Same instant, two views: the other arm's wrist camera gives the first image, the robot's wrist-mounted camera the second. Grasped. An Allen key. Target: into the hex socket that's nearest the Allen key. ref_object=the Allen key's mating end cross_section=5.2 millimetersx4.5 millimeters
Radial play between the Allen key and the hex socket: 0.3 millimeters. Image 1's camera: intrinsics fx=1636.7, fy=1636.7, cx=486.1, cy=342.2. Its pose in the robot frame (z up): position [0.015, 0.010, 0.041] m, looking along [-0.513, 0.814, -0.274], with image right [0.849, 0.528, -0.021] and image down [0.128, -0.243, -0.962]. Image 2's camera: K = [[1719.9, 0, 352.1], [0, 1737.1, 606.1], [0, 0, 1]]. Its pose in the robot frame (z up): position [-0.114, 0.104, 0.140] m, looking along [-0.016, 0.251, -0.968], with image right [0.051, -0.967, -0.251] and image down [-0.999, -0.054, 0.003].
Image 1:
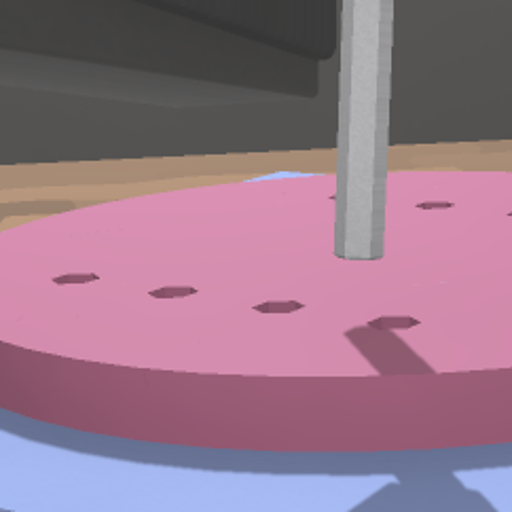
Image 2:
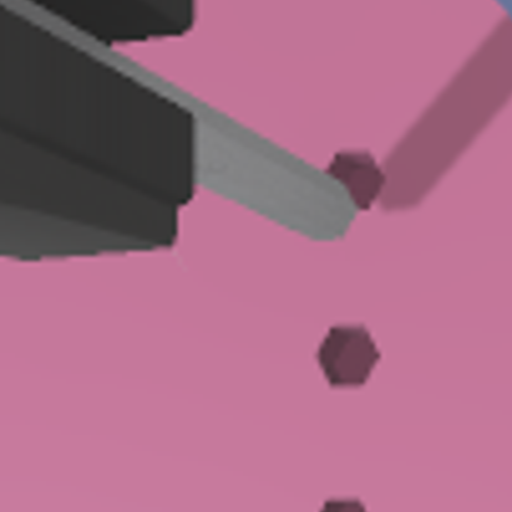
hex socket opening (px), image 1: [393, 322]
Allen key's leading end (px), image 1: [358, 258]
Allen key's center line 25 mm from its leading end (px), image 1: [367, 12]
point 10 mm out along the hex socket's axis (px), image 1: [390, 227]
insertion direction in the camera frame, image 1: [0.02, 0.96, 0.27]
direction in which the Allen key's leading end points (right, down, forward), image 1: [-0.05, 0.99, 0.16]
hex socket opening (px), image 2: [352, 181]
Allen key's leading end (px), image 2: [330, 213]
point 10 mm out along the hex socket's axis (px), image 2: [321, 151]
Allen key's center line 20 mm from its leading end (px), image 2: [220, 154]
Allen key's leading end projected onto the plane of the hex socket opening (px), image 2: [350, 229]
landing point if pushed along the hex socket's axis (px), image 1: [361, 318]

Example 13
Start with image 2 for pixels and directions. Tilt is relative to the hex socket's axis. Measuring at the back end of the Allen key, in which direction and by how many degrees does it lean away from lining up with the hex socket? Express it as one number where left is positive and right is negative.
+8°

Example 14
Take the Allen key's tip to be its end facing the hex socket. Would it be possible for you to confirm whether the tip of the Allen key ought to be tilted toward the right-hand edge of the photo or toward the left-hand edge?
It ought to be tilted toward the left-hand edge.

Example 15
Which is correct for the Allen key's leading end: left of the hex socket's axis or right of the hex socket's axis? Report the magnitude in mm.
left, 0.2 mm

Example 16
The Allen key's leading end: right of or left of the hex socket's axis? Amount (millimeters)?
left, 0.2 mm

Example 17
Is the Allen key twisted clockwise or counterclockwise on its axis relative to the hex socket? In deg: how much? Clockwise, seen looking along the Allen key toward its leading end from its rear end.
counterclockwise, 2°

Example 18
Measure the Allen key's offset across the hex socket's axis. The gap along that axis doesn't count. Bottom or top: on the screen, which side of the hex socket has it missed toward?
bottom
